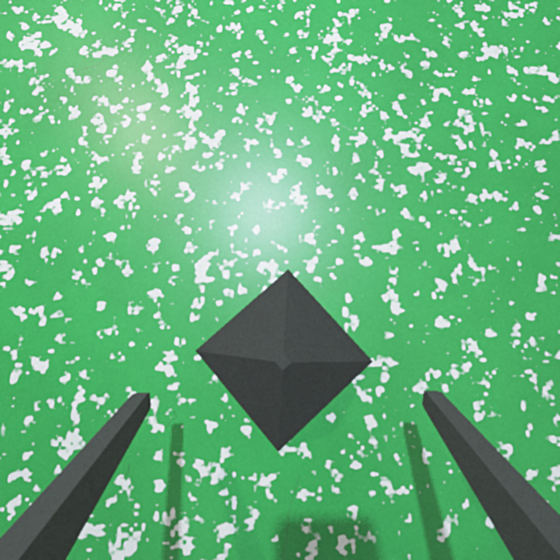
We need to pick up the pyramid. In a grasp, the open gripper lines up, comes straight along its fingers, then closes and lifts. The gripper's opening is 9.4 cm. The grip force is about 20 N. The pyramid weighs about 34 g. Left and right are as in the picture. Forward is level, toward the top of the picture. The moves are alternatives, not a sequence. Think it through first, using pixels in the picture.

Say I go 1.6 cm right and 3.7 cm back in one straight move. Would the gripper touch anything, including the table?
Path of the gripper's tip: (285, 398) to (335, 516)
Height above the table: 3.6 cm to 3.6 cm
Nothing is in the way.
Answer: No.

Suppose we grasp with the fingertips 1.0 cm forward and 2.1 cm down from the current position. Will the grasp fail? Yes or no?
Open fingertips: (173, 364) and (398, 362)
Their height above the table: 1.5 cm
Way in: clear.
The fingers overlap it by 1.3 cm from their tips.
They meet a corner or a slope.
That's too steep for friction to hold.
Answer: Yes

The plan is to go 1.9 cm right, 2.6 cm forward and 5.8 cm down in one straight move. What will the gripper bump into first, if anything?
Path of the gripper's tip: (285, 398) to (321, 325)
Height above the table: 3.6 cm to -2.2 cm
After 3.7 cm, a finger hits the pyramid at (205, 351).
Answer: The pyramid

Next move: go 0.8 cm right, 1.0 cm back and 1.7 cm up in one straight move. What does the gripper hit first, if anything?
Path of the gripper's tip: (285, 398) to (312, 447)
Height above the table: 3.6 cm to 5.3 cm
Nothing is in the way.
Answer: Nothing
